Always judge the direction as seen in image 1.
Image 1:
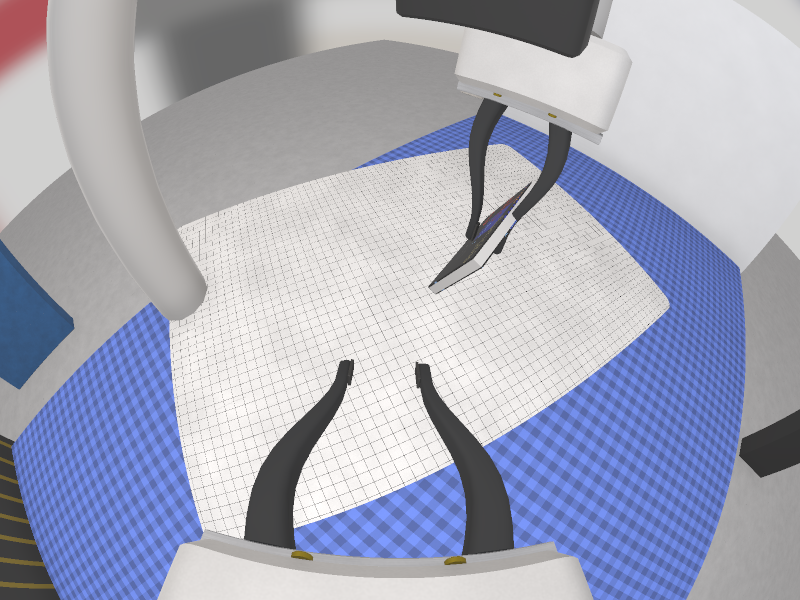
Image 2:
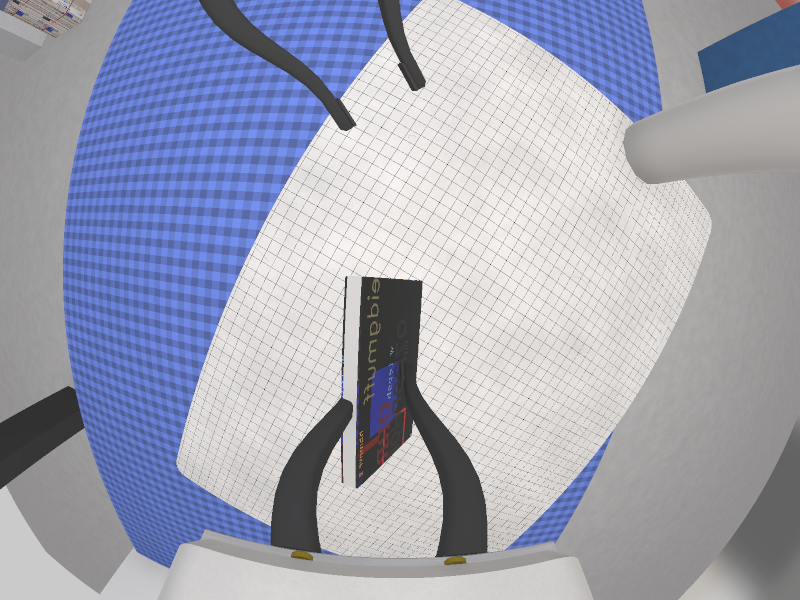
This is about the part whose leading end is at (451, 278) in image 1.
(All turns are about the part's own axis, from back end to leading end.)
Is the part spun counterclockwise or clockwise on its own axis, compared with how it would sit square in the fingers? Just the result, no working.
Clockwise
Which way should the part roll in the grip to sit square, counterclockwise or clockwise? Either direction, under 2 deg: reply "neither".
Counterclockwise
